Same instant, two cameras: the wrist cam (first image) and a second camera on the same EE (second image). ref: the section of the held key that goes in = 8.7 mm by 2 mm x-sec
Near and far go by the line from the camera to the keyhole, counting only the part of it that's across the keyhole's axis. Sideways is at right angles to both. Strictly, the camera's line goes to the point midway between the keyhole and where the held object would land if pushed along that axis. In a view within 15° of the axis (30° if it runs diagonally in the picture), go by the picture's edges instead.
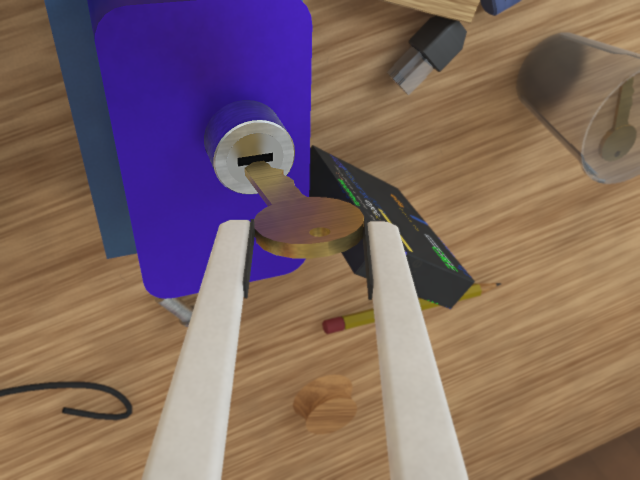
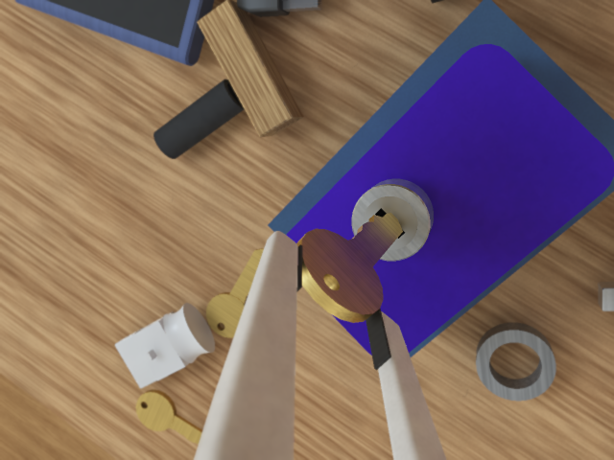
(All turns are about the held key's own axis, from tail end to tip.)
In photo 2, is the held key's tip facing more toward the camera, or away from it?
Away
